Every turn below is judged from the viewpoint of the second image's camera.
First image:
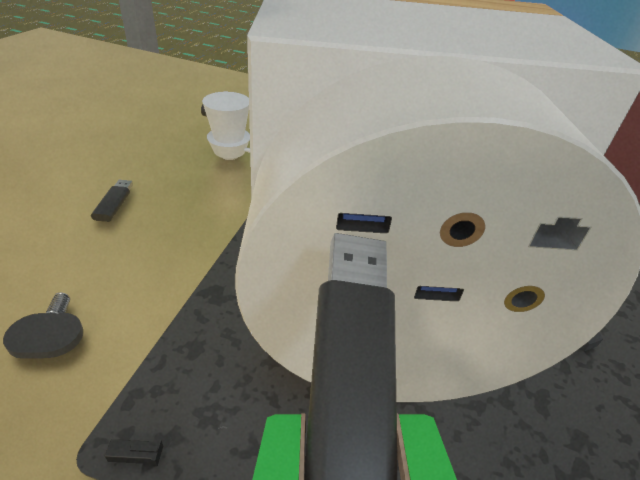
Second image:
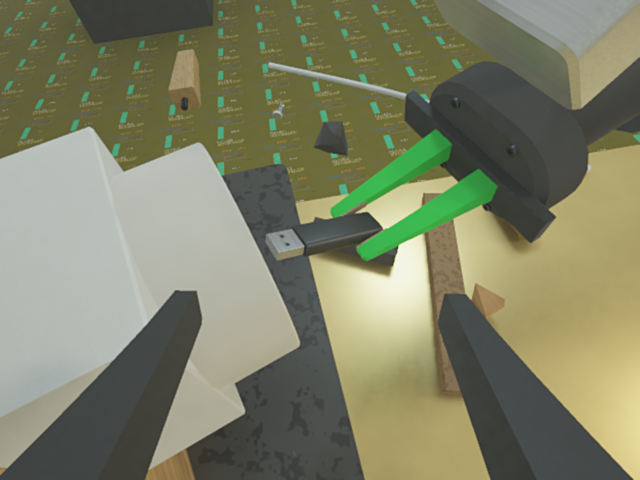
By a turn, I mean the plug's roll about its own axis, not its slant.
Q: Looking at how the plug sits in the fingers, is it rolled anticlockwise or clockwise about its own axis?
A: anticlockwise
